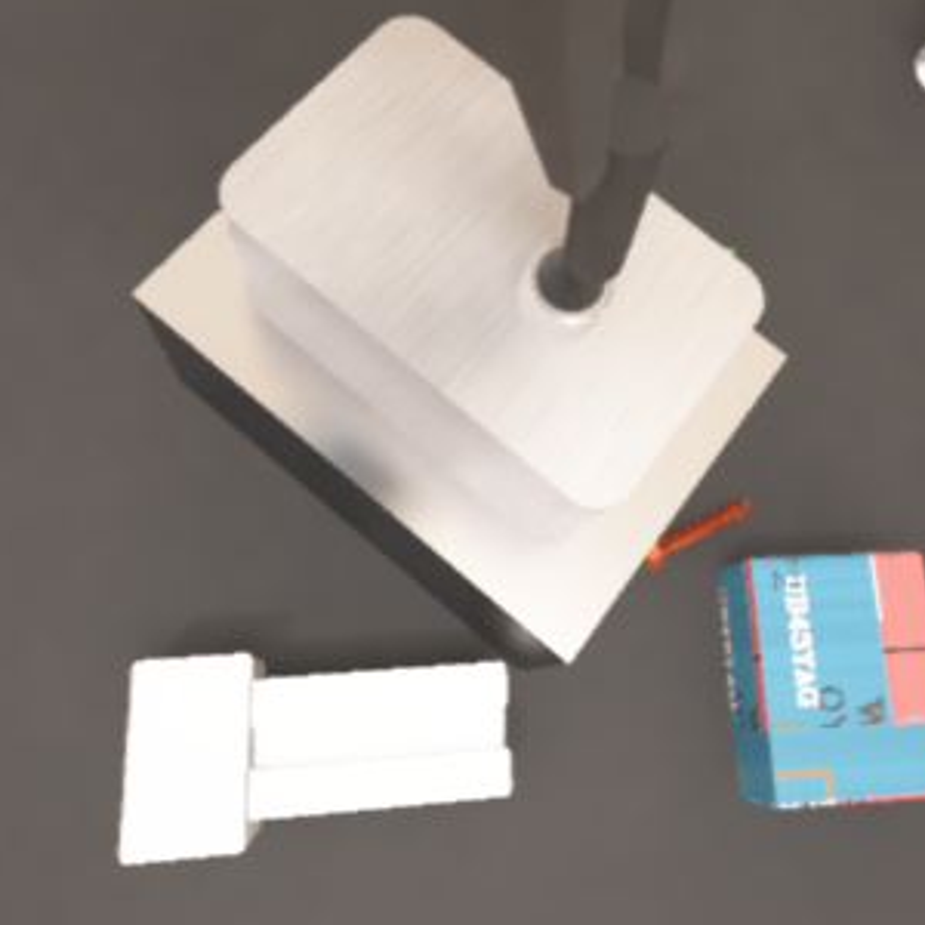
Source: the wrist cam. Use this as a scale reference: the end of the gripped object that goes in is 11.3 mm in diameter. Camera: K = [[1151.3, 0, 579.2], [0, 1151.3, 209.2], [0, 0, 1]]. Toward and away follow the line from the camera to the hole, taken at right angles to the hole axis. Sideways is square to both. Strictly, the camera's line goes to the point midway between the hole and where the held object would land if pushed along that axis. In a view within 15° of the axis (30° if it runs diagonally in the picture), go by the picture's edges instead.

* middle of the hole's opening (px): (570, 278)
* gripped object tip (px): (594, 255)
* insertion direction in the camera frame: [-0.18, 0.39, 0.91]
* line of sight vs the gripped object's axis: 24 degrees
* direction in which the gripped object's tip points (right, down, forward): [-0.09, 0.44, 0.90]
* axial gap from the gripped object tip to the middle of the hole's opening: 3.8 mm
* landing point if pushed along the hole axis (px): (590, 262)
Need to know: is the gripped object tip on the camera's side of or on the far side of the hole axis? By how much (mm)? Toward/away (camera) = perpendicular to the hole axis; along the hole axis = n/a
4.2 mm to the far side
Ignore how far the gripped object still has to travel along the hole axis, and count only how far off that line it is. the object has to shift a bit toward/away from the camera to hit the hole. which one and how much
toward, 4.2 mm
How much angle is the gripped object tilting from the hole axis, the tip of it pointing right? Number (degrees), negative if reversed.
6
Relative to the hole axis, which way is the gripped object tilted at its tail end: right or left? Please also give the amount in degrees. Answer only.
6 degrees left
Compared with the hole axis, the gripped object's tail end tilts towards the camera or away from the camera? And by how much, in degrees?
0 degrees
